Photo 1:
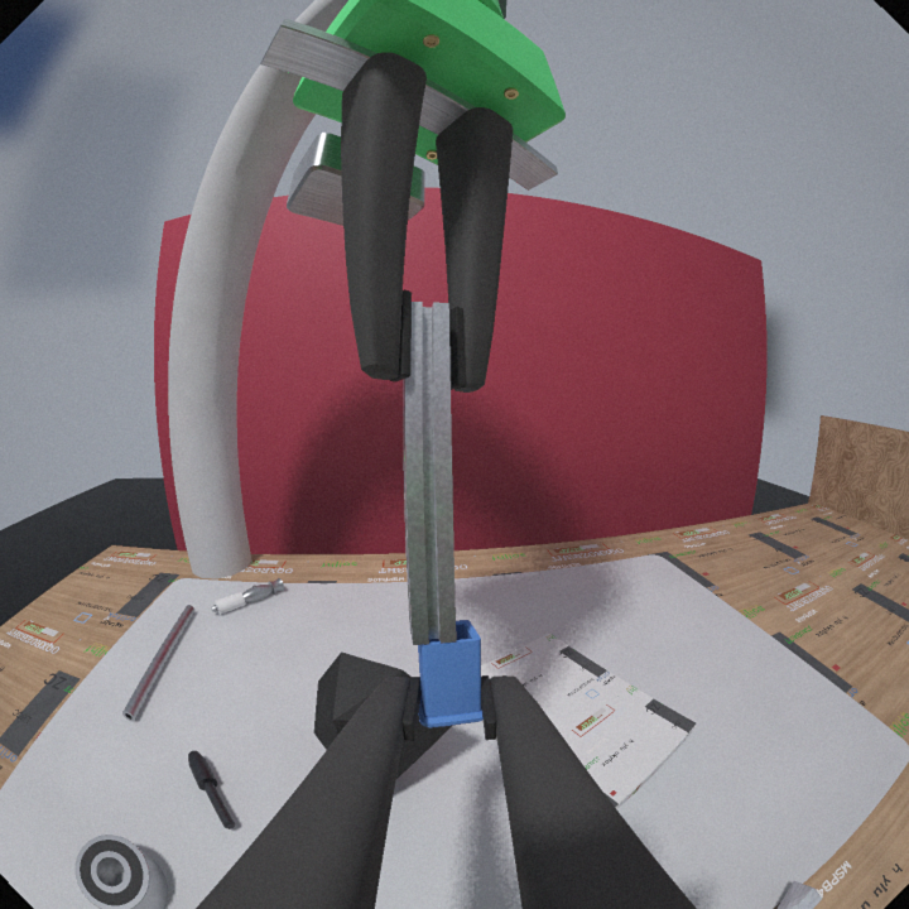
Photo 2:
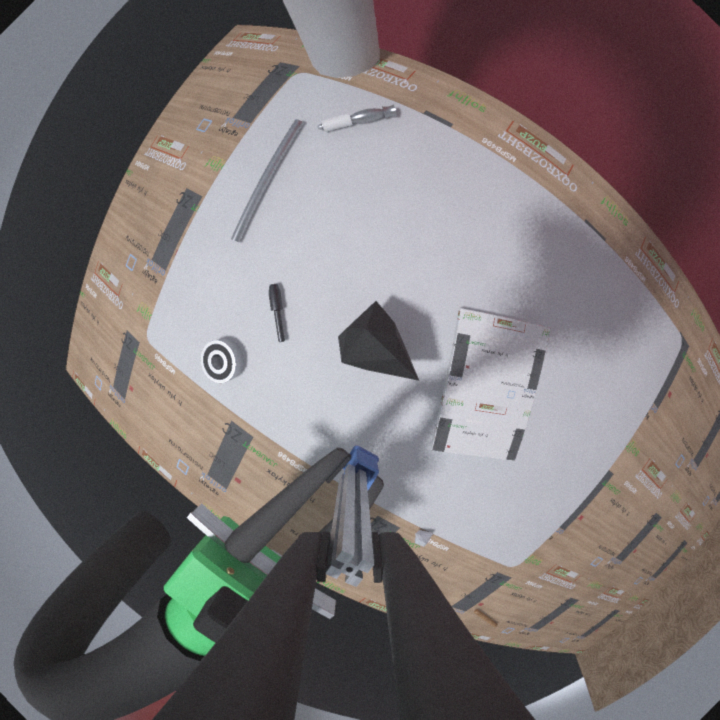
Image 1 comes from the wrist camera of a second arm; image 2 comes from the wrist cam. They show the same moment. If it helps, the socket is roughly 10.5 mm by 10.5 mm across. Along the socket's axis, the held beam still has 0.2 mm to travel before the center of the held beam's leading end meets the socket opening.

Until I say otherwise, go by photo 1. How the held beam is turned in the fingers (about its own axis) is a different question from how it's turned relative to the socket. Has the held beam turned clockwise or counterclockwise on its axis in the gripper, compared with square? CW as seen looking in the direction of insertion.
clockwise

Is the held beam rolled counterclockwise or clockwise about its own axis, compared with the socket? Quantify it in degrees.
0°

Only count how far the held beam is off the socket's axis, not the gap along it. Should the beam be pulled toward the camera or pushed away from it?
pushed

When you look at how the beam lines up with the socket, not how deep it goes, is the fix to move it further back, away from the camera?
Yes

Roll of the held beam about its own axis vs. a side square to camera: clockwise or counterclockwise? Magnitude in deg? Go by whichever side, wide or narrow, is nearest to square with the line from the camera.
6° counterclockwise

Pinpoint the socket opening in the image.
(447, 631)

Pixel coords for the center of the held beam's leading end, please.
(432, 635)

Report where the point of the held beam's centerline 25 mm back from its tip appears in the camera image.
(428, 534)

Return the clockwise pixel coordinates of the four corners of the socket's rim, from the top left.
(423, 625), (463, 622), (472, 637), (428, 641)

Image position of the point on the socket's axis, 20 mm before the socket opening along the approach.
(444, 554)

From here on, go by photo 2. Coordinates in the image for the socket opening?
(361, 476)

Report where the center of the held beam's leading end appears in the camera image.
(352, 475)

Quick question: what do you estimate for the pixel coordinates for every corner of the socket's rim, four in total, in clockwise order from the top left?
(357, 463), (375, 472), (365, 488), (347, 479)

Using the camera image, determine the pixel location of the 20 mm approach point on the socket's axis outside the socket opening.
(362, 491)

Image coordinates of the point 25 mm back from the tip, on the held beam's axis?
(351, 495)

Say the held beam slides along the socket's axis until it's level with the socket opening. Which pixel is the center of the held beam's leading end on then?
(352, 475)

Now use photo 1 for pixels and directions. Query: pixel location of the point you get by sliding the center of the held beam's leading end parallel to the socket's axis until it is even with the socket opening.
(432, 635)
